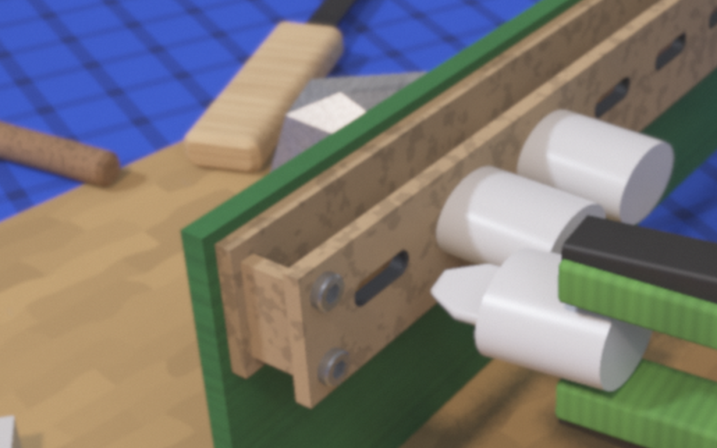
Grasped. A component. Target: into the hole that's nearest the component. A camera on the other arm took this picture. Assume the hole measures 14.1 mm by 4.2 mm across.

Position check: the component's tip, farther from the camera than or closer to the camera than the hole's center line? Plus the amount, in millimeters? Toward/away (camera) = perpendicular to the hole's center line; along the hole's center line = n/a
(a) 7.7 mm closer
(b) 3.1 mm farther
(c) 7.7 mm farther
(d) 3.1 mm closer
b
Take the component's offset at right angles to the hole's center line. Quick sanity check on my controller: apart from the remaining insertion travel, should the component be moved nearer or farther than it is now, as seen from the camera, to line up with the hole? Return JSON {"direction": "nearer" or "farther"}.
{"direction": "nearer"}
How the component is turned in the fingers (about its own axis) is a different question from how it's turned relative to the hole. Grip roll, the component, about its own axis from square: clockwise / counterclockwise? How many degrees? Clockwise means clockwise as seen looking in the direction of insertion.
14.4° counterclockwise
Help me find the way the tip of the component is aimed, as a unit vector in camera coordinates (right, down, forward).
[-0.88, -0.20, 0.42]
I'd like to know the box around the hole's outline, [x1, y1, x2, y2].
[356, 252, 407, 303]
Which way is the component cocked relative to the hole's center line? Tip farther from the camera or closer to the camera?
Farther
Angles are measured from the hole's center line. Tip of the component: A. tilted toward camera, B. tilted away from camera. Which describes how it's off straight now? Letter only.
B
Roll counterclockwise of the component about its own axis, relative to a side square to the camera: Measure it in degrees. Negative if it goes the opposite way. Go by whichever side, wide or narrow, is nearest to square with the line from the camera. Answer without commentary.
-35.7
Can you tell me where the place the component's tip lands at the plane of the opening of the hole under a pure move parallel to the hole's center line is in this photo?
(397, 265)
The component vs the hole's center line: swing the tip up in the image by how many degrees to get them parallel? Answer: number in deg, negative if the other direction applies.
5.7
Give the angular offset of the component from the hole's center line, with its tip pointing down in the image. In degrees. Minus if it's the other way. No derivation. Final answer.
5.7
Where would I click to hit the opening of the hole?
(382, 278)
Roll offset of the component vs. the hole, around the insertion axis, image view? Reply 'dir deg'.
ccw 15.2
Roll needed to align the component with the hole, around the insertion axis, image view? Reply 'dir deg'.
cw 15.2
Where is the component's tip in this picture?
(439, 282)
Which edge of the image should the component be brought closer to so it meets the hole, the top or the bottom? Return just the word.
bottom
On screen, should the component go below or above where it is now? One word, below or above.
below
